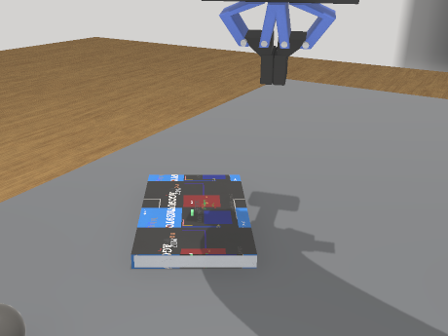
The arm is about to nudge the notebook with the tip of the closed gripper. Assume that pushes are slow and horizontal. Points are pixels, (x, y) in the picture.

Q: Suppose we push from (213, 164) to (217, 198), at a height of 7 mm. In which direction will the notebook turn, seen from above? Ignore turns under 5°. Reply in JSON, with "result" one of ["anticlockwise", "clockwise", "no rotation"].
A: {"result": "clockwise"}
